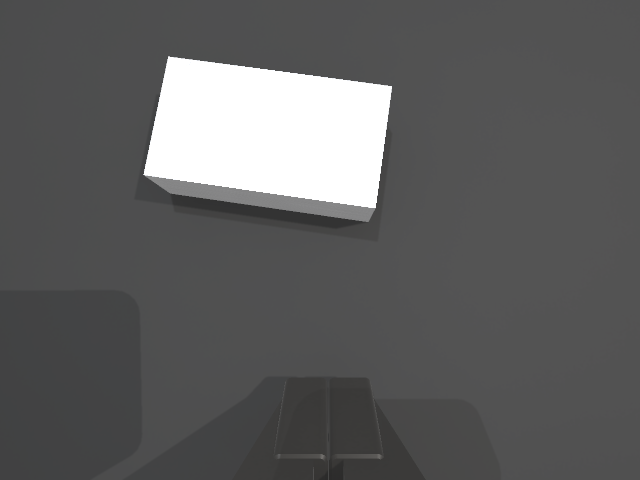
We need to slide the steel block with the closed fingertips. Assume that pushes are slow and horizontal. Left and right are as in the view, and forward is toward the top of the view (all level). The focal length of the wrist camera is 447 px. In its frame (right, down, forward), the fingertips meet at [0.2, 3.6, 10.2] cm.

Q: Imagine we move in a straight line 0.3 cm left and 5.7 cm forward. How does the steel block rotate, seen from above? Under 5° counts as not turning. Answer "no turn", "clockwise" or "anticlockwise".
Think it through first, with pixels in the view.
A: The push goes from [328, 397] to [314, 156].
In the view, it goes mostly up.
The center of mass is at [273, 143]. Projected to the push's height, it's at [272, 139].
The push's line passes right of the center of mass.
Pushing up, right of the center of mass, turns it counterclockwise.
Answer: anticlockwise
